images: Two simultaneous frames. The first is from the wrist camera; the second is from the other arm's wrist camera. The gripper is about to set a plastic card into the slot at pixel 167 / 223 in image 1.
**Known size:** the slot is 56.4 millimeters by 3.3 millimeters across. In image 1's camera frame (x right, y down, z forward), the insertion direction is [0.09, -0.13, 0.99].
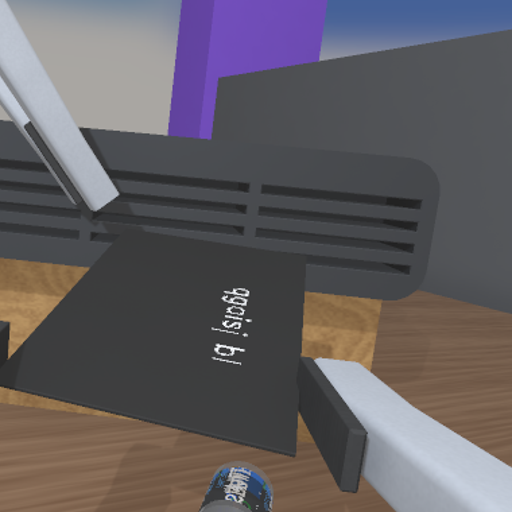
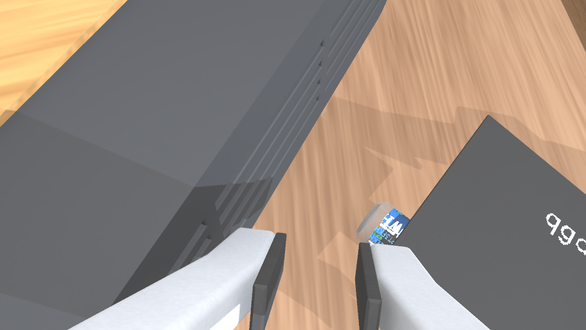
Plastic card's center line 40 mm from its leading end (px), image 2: (560, 275)
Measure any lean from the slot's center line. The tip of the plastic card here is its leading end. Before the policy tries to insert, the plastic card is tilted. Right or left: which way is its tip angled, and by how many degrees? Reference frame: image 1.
Right, 13 degrees
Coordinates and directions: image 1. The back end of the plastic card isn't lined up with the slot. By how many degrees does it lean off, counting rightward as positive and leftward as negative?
-13°
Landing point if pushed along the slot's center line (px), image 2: (299, 116)
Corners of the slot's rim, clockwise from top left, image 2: (321, 77), (320, 84), (224, 237), (223, 231)
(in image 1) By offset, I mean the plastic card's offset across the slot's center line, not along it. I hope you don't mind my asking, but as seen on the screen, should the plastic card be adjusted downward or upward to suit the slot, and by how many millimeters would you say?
Upward, 1.9 mm
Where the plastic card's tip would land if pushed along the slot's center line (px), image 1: (204, 228)
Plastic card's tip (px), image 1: (212, 242)
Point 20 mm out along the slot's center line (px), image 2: (343, 179)
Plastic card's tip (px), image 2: (442, 175)
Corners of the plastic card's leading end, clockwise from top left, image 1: (130, 228), (301, 254), (301, 257), (130, 231)
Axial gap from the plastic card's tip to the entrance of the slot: 43.5 mm
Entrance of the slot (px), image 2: (277, 150)
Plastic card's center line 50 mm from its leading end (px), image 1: (176, 319)
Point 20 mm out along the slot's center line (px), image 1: (167, 228)
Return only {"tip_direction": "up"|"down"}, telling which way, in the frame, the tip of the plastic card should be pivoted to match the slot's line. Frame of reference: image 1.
{"tip_direction": "down"}
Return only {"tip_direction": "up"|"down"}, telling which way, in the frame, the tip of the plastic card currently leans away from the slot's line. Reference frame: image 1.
{"tip_direction": "up"}
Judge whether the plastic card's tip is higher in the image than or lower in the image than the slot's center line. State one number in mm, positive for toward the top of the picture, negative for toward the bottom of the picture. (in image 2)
+11.4
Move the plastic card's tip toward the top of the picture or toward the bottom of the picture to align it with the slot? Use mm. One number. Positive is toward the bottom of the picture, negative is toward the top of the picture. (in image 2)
+11.4
